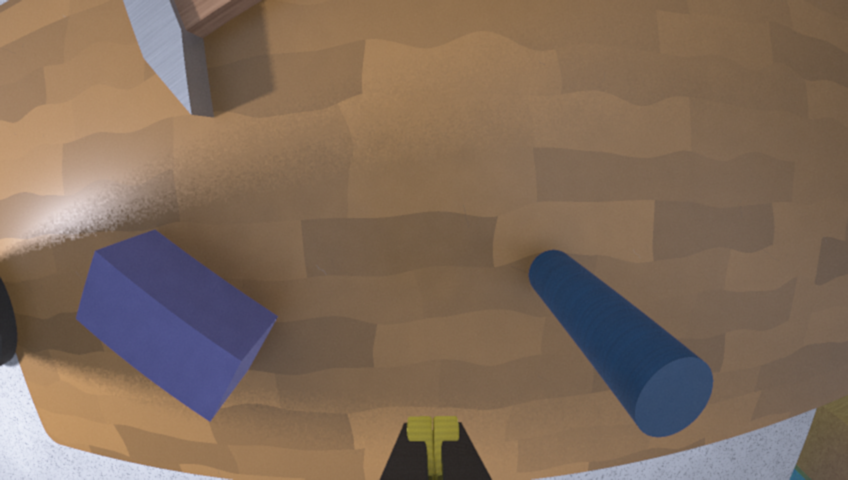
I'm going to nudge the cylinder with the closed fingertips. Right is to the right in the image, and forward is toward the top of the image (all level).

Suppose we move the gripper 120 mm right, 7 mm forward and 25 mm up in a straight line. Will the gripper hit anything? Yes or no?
Yes
